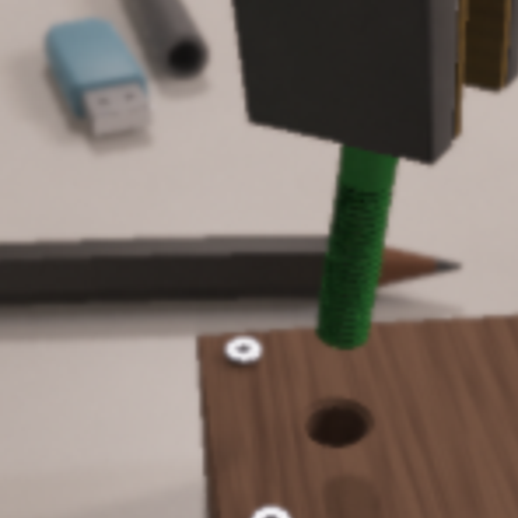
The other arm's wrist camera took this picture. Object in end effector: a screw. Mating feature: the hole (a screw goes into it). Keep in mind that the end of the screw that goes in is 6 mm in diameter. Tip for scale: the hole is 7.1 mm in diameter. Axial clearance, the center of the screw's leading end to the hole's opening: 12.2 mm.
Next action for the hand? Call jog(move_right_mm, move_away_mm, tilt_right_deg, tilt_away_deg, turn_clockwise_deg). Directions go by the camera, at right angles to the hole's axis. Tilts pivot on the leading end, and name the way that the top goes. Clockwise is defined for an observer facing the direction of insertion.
jog(-0.3, -0.4, -5, 0, 0)
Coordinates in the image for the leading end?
(341, 334)
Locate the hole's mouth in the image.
(336, 421)
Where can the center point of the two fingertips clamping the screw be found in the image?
(390, 94)
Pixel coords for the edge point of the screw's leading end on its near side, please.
(341, 350)
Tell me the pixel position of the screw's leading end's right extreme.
(368, 337)
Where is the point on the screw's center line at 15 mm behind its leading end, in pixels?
(359, 217)
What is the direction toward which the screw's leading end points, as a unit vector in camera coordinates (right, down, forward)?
[-0.09, 0.69, 0.72]
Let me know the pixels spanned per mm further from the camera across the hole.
5.8
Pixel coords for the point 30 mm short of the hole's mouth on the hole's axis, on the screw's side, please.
(344, 193)
